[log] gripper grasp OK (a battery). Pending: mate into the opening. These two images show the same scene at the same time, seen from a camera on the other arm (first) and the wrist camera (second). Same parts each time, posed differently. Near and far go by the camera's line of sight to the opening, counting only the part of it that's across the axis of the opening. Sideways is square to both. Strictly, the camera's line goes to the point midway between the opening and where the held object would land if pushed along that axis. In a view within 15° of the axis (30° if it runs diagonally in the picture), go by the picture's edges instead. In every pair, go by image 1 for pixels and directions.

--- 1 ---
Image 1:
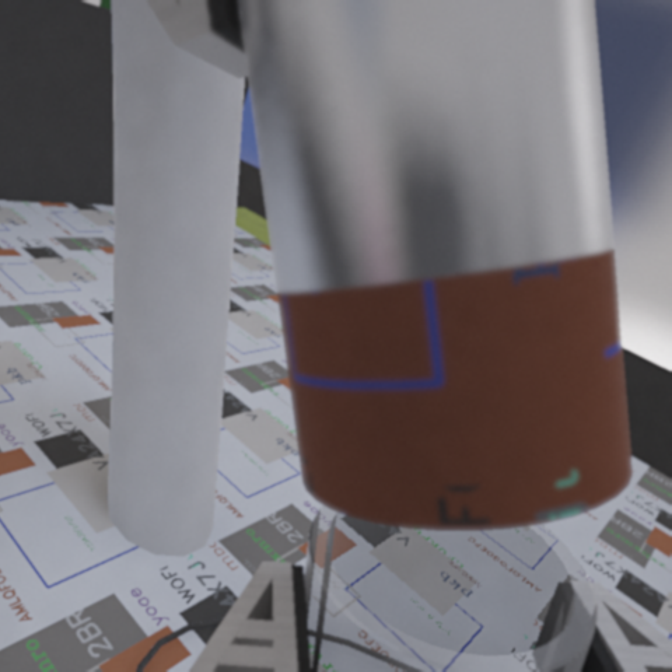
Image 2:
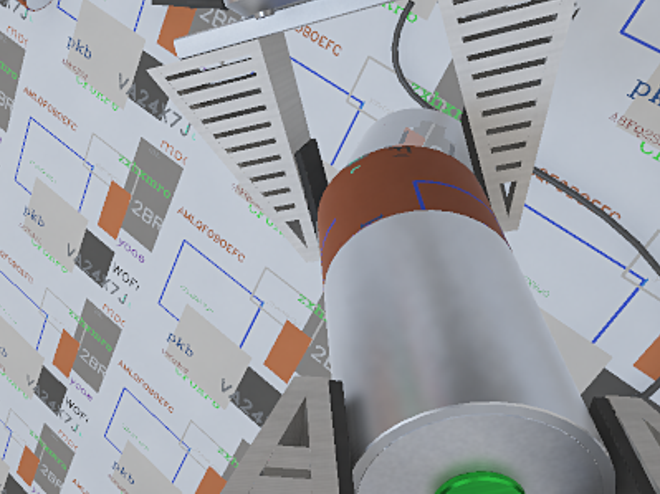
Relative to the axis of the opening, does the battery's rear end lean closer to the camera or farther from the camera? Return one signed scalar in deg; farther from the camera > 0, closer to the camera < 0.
11.7

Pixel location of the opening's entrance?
(444, 555)

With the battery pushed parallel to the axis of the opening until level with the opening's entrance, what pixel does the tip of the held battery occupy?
(418, 634)

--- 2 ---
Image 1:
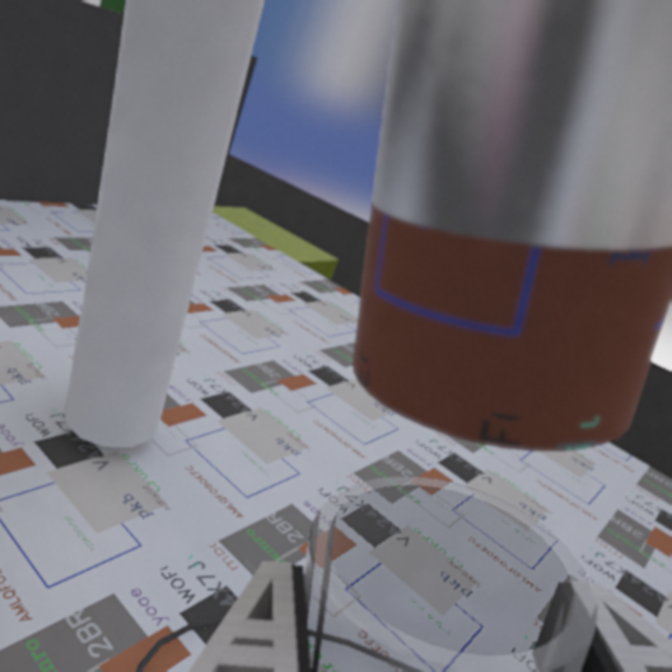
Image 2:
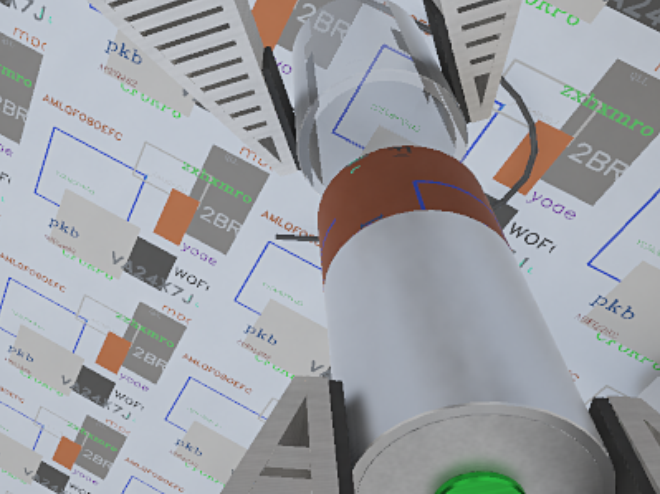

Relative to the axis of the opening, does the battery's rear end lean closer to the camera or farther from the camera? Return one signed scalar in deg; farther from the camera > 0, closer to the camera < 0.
0.0

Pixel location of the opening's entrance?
(444, 555)

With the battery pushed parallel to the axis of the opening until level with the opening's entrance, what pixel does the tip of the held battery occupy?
(444, 555)
